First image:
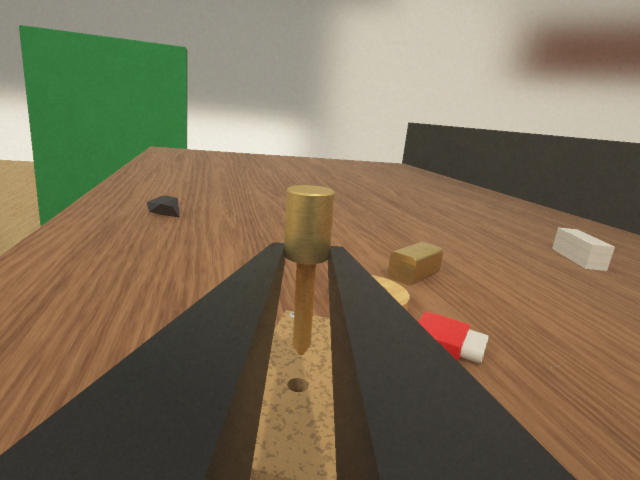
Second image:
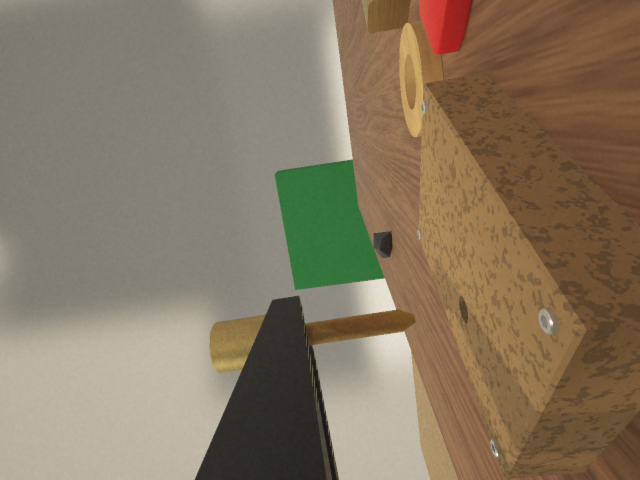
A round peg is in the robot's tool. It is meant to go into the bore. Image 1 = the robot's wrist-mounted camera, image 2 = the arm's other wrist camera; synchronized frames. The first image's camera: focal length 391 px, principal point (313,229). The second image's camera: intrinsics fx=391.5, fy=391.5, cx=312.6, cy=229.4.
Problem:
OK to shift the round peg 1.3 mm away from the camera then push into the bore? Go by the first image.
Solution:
Yes. It's already straight, so go ahead.
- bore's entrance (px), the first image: (297,384)
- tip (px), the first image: (301,353)
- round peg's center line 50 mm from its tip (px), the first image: (309,217)
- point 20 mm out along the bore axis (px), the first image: (302,337)
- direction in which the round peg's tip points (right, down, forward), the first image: [-0.06, 0.96, 0.29]
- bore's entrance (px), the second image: (463,309)
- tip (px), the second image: (414,318)
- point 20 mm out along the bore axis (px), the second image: (394,317)
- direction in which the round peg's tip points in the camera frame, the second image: [0.98, -0.17, -0.09]
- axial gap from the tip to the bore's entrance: 14.3 mm
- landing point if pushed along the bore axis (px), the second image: (465,312)
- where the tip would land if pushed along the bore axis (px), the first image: (297,387)
